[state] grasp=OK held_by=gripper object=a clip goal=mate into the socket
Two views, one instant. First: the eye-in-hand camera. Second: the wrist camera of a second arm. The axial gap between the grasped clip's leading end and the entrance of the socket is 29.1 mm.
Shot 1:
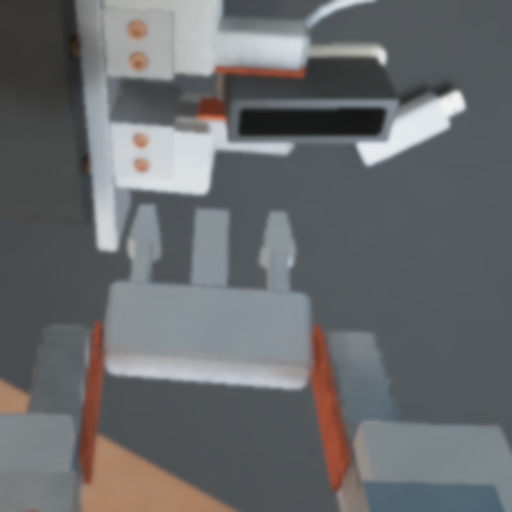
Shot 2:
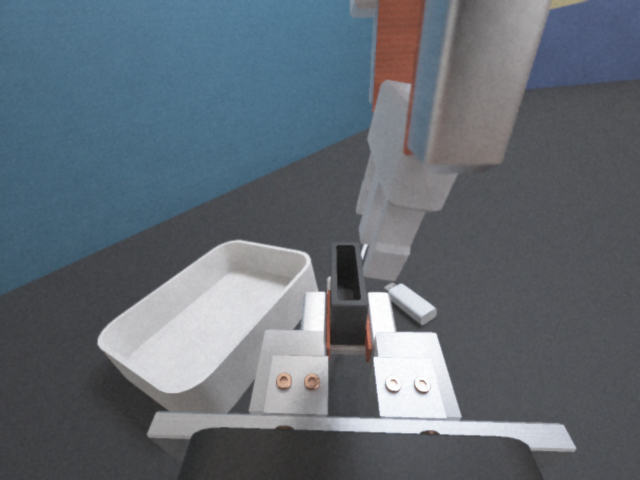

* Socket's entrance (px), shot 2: (347, 269)
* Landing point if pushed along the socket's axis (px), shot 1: (206, 138)
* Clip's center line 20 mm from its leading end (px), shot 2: (396, 166)
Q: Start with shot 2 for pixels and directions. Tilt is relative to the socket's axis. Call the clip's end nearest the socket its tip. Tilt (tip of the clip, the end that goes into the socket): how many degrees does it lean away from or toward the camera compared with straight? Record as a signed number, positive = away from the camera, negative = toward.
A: 3°
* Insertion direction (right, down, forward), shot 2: [0.02, 0.84, 0.53]
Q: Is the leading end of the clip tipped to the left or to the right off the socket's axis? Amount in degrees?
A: Left, 10 degrees
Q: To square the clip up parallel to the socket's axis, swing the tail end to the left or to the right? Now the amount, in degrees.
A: Left, 10 degrees
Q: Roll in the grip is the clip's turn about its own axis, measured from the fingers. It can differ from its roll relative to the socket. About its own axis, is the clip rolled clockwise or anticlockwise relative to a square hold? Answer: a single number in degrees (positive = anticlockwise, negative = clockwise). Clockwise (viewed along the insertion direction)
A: 0
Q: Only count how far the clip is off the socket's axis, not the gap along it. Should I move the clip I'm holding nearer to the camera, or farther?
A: I should move it farther.
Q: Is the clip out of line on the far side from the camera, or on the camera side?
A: On the camera side, 23.7 mm.
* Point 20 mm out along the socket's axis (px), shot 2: (349, 223)
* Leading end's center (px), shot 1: (211, 218)
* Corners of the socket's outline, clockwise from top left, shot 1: (239, 107), (388, 107), (381, 136), (237, 136)
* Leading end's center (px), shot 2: (372, 239)
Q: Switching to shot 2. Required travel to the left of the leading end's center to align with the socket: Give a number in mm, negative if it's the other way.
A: 7.3
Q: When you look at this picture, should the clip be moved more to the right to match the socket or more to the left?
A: left
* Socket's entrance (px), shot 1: (311, 122)
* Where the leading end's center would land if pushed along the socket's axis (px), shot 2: (365, 317)
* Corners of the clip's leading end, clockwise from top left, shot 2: (355, 208), (379, 211), (396, 281), (363, 276)
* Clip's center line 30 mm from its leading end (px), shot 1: (205, 349)
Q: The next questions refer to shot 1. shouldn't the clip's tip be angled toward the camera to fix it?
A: no
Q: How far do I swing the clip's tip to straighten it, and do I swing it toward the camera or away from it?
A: 9°, away from the camera
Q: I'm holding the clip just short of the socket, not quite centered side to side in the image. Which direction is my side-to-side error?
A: Leftward.
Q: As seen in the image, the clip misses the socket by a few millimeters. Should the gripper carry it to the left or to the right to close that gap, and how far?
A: To the right, 24.8 mm
